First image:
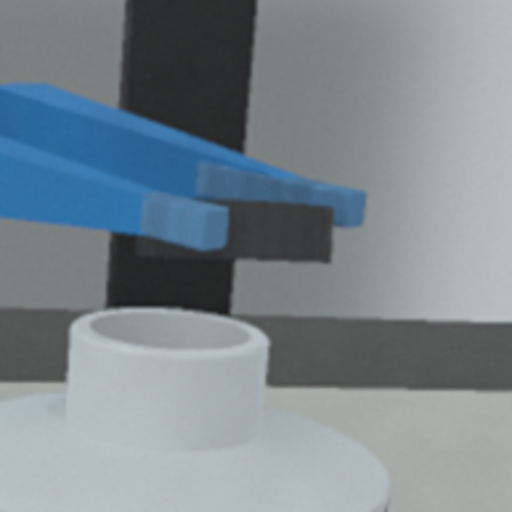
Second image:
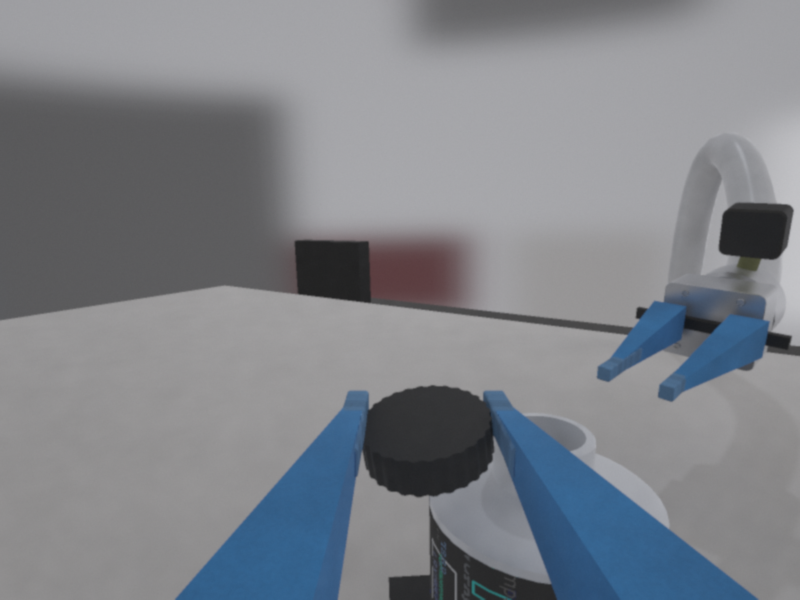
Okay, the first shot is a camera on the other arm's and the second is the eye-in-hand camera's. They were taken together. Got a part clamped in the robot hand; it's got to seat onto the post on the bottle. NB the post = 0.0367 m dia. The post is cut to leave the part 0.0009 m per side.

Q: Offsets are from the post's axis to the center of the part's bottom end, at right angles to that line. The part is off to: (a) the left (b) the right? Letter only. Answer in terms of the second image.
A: a
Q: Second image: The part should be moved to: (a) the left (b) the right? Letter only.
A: b
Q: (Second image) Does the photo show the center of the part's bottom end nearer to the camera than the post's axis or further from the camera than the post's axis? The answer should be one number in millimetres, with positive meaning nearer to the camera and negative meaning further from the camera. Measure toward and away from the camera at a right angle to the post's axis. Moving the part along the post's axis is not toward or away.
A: +30
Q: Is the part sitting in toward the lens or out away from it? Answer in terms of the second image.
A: in
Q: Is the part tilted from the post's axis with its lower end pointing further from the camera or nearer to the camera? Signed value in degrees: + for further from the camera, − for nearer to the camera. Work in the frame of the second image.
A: +9.3
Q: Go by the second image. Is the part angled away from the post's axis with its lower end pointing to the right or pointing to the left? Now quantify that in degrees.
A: 4.8° right
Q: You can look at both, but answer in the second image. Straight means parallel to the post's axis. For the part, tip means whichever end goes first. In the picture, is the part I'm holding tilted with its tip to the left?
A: No
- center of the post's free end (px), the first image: [170, 329]
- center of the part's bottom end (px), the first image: [233, 259]
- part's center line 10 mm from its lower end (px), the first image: [235, 213]
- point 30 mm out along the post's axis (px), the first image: [182, 169]
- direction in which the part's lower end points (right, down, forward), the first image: [-0.04, 1.00, 0.04]
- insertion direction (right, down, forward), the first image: [-0.07, 0.97, 0.22]
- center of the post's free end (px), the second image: [543, 432]
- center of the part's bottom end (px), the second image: [428, 450]
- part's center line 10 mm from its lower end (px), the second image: [425, 424]
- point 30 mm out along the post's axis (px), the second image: [545, 355]
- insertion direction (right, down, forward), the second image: [0.02, 0.98, 0.18]
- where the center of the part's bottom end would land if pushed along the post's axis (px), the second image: [428, 466]
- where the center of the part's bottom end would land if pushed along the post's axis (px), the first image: [231, 284]
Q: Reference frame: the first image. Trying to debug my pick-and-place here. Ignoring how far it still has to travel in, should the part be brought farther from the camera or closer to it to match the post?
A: Closer
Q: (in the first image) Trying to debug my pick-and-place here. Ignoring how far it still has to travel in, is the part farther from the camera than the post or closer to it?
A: Farther
